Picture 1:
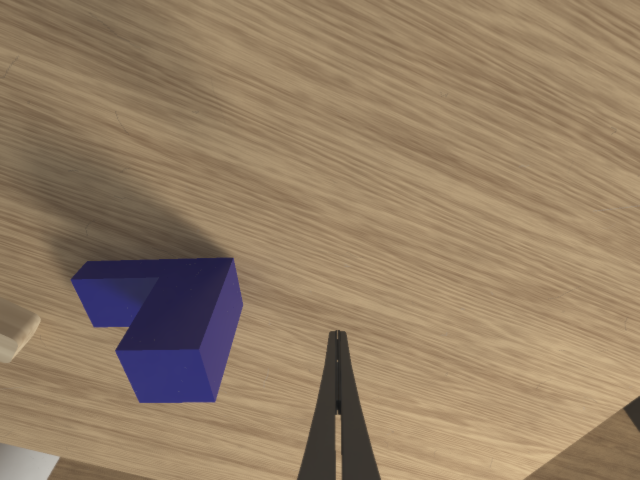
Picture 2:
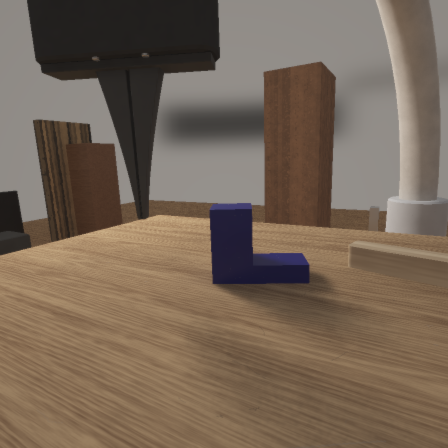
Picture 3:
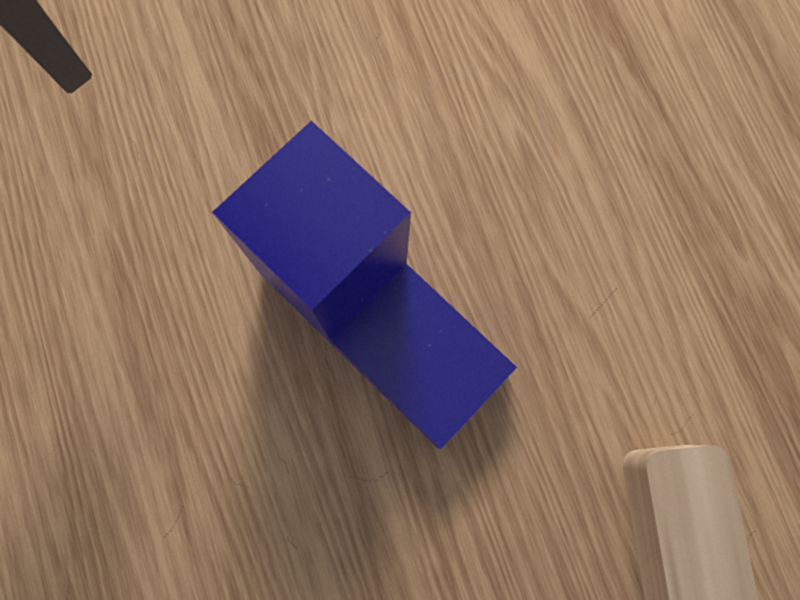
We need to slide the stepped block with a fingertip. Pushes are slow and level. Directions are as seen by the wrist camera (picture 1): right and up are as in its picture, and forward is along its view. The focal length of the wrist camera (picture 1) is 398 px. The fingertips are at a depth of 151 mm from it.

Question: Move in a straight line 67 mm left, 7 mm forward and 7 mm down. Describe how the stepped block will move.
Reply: It slides, and turns counterclockwise by about 5° (seen from above).
